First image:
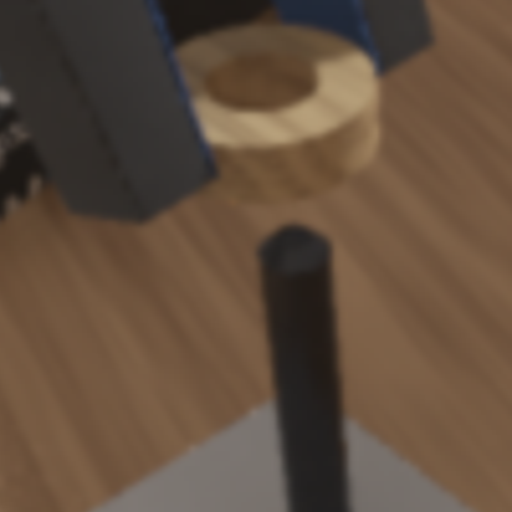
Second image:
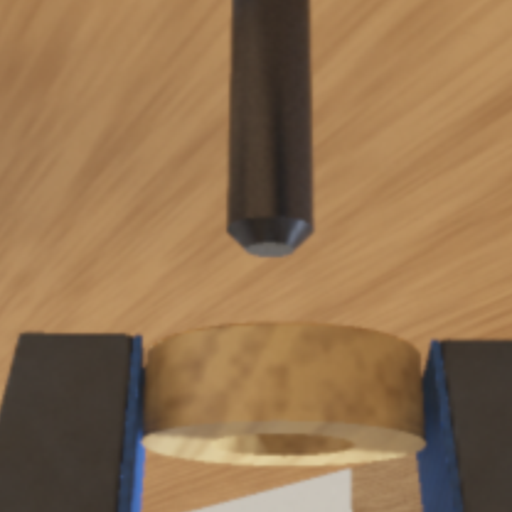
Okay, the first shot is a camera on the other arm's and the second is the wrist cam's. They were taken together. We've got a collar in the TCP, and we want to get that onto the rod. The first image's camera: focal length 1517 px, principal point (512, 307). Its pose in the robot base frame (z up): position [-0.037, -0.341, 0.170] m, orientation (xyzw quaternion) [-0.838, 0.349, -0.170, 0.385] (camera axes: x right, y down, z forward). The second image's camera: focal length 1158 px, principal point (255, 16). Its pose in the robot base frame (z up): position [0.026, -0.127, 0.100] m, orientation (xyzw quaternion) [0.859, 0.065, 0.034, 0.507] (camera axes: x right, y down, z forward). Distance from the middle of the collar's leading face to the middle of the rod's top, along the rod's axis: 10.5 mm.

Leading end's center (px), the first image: (268, 141)
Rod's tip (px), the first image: (293, 235)
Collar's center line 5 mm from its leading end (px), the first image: (263, 102)
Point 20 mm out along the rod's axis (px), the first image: (278, 80)
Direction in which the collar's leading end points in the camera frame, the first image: [-0.02, 0.76, 0.65]
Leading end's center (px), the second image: (283, 354)
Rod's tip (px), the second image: (270, 250)
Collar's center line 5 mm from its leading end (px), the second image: (283, 414)
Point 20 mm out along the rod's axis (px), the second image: (269, 477)
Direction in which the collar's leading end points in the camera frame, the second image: [0.01, -0.88, 0.48]
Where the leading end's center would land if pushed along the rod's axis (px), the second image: (282, 238)
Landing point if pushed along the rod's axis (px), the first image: (276, 219)
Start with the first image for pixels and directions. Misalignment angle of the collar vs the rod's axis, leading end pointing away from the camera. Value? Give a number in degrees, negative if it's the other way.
0
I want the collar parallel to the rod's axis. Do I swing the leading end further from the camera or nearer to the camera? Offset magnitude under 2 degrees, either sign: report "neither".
neither
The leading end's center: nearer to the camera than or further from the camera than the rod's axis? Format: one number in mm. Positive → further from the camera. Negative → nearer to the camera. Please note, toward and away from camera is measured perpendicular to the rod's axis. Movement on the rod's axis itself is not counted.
3
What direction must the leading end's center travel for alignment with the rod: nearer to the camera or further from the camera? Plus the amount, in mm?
Nearer, 3 mm
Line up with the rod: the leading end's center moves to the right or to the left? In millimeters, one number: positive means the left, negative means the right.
-2
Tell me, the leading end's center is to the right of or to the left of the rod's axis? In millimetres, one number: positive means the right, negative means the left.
-2
